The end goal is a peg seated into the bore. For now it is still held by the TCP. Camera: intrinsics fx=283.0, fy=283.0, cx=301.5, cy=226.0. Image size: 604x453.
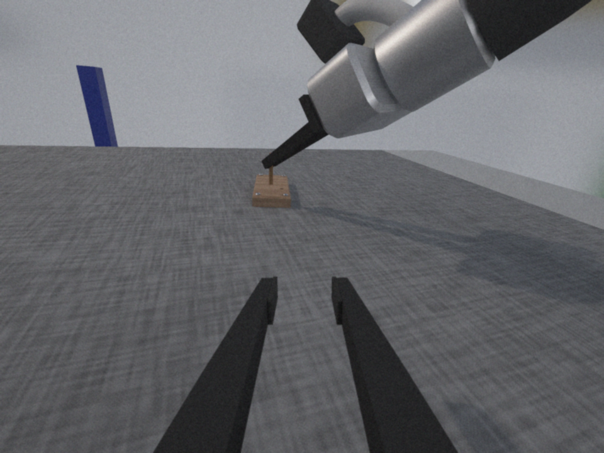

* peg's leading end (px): (270, 184)
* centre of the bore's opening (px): (281, 188)
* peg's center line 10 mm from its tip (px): (271, 174)
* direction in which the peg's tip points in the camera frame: [-0.06, 0.90, 0.44]
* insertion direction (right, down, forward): [-0.07, 0.90, 0.43]
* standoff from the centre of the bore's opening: 10.3 mm
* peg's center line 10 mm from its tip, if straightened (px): (271, 174)
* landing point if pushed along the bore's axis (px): (270, 193)
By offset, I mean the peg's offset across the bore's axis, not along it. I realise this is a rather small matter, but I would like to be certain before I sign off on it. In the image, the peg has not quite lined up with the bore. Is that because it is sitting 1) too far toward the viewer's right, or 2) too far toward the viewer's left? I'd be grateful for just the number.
2
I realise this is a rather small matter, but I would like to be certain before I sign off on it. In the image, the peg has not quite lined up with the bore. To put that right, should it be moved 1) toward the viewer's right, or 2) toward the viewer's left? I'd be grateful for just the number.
1
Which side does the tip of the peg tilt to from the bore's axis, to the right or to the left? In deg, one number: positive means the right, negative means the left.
1
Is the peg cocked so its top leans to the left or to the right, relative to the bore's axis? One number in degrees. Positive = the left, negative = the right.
1
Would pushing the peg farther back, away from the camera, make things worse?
No
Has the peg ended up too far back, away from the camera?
No
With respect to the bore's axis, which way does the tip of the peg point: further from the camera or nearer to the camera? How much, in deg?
Can't tell exactly from this view: probably between 29° nearer and 19° further. A closer look or another angle would help.
